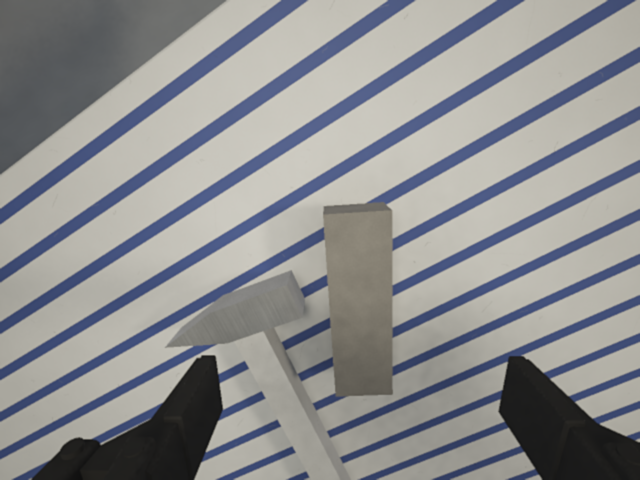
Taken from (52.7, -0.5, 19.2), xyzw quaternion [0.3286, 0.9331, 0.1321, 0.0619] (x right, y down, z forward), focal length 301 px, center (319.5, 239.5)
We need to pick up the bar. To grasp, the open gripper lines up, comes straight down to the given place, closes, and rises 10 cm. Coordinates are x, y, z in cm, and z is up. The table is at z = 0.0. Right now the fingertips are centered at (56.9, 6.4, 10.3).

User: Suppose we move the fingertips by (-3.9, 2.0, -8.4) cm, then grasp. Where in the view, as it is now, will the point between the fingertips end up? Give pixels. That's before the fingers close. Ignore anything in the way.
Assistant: (416, 270)

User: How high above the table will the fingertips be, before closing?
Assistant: 2.0 cm

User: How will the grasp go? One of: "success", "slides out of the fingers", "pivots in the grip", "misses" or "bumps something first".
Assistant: bumps something first
